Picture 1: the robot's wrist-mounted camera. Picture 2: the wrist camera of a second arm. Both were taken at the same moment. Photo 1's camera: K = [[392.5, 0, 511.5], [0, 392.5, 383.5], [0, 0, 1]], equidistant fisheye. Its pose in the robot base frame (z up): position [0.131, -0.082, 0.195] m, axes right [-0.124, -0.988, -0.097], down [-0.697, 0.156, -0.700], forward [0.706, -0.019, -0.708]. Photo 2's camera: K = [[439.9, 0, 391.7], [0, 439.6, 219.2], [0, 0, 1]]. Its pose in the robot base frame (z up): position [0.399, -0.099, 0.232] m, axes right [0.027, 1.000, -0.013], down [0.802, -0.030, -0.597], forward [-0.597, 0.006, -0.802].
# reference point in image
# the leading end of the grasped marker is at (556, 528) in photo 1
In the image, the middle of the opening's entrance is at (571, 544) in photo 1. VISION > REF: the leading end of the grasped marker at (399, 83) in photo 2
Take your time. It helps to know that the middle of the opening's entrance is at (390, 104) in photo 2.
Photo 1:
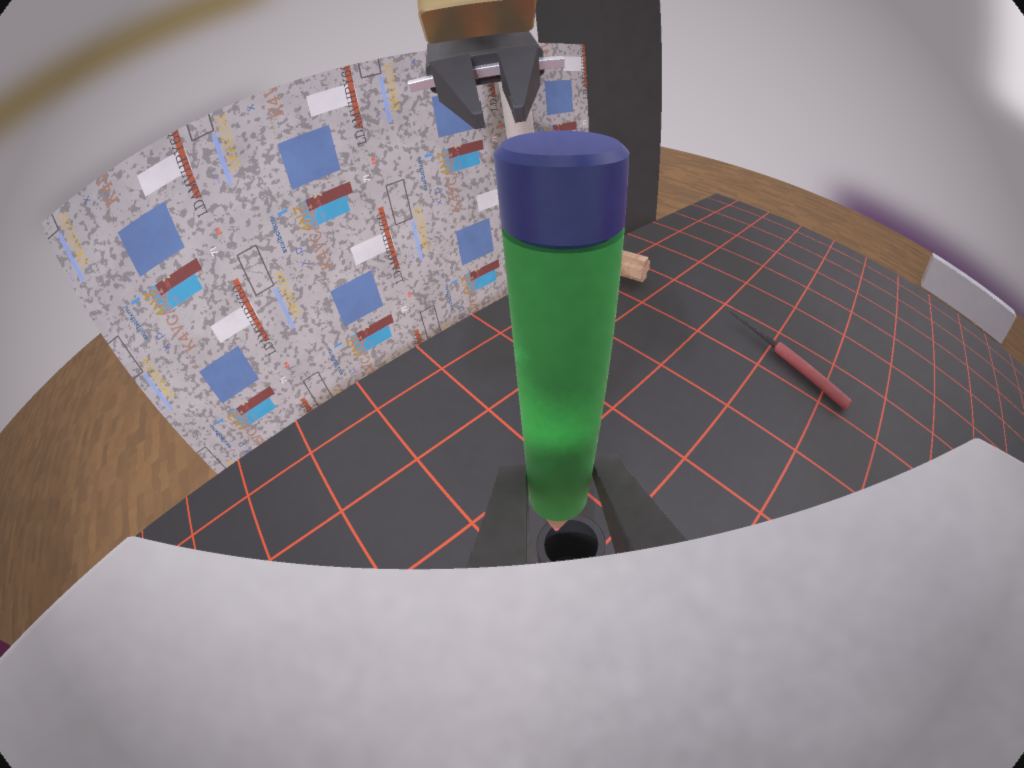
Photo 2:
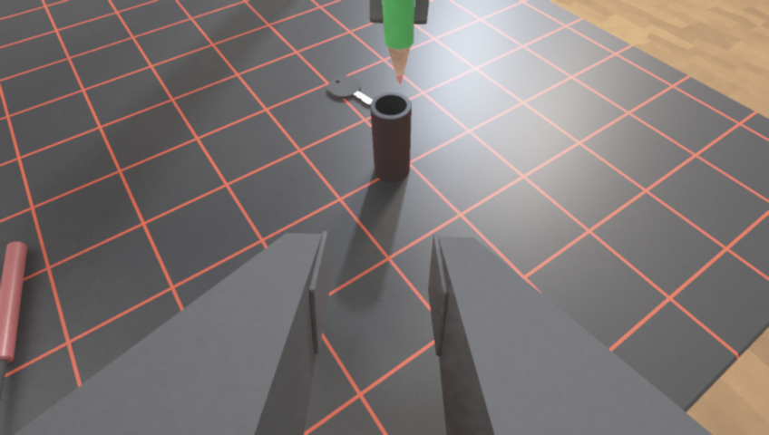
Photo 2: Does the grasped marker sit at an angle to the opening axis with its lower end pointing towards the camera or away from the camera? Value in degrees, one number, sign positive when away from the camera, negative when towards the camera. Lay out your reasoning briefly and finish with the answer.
If it were straight, the grasped marker would be seen about 54° from end-on
It's seen about 56° from end-on
Its top leans 56 - 54 = 2° away from the camera, so its lower end points towards the camera
Answer: -2
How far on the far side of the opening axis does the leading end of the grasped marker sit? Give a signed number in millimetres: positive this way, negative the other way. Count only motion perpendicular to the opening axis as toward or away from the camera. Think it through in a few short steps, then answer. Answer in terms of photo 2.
Photo 2: lower end at (399, 83), opening at (390, 104)
Photo 1: lower end at (556, 528), opening at (571, 544)
Let g be the gap along the axis, d the offset away from photo 2's camera, and s the offset to the right in photo 2
s ≈ 5.4 mm
In photo 2 it looks 12.0 mm out along the axis: 0.78 g + 0.62 d - 0.01 s = 12.0
In photo 1 it looks 4.9 mm out along the axis: 0.36 g - 0.9 d - 0.24 s = 4.9
Solving: g = 15.9 mm, d = -0.5 mm
Answer: -0.5
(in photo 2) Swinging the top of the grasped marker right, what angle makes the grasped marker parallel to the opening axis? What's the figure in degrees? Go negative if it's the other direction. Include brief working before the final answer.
Lower end at (399, 83)
30 mm back along its center line: (398, 34)
If it were straight, that would be at (399, 35)
The difference has a component of 0.8 px left
At about 1.89 px/mm, that's 0.8 / 1.89 = 0.4 mm
Its top leans asin(0.4 / 30) = 1° that way, so its lower end points right
Answer: 1
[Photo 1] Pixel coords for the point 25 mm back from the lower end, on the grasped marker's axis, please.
(558, 496)
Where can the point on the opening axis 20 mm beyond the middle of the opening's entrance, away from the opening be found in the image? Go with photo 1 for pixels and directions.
(573, 522)
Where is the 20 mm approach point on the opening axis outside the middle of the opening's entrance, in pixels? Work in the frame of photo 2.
(390, 76)
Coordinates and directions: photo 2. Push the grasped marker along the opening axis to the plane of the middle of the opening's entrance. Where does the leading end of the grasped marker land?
(399, 105)
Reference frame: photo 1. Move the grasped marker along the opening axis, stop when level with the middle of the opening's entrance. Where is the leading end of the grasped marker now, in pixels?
(556, 545)
